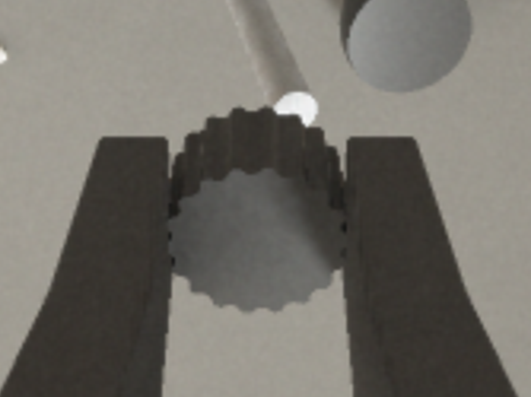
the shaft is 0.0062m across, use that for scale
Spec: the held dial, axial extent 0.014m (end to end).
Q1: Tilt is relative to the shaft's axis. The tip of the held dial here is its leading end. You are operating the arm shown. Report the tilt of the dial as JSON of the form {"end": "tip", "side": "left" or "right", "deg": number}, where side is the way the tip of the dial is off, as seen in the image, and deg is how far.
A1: {"end": "tip", "side": "right", "deg": 11}
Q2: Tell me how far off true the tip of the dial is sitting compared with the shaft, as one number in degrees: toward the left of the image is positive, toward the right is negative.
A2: -11°
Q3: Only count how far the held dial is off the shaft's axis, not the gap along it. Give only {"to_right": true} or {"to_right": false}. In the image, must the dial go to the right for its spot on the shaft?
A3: {"to_right": true}
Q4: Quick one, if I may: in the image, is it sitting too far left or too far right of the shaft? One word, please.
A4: left
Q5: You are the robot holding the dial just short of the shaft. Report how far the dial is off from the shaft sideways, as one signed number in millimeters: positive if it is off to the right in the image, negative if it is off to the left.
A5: -8.0 mm
